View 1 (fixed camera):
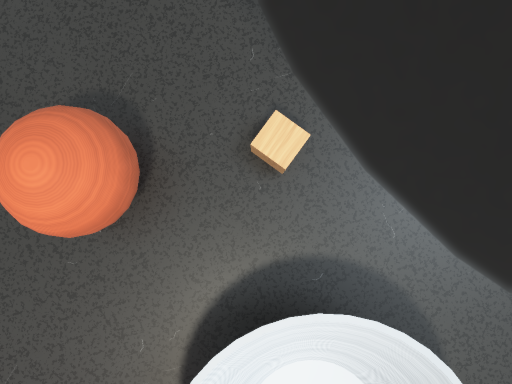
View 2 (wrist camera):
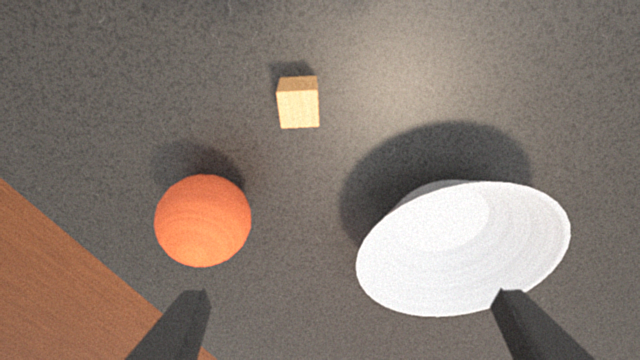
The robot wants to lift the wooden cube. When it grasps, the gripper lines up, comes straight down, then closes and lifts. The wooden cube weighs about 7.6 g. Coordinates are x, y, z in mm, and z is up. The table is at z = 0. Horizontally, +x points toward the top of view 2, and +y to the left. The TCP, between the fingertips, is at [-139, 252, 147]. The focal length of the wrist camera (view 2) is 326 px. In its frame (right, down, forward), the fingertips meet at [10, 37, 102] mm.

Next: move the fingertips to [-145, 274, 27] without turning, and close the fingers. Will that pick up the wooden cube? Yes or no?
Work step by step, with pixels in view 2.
Open fingertips: [225, 128] and [371, 128]
Their height above the table: 27 mm
Way in: clear.
Between the pads: nothing. They close 4 mm short of it.
Answer: No

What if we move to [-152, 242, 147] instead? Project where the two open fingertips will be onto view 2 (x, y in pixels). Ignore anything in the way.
[247, 319] and [512, 318]

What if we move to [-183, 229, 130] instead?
[292, 320] and [497, 320]

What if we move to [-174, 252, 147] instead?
[228, 350] and [464, 349]

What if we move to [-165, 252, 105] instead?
[244, 248] and [437, 248]

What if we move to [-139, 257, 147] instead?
[191, 298] and [477, 297]
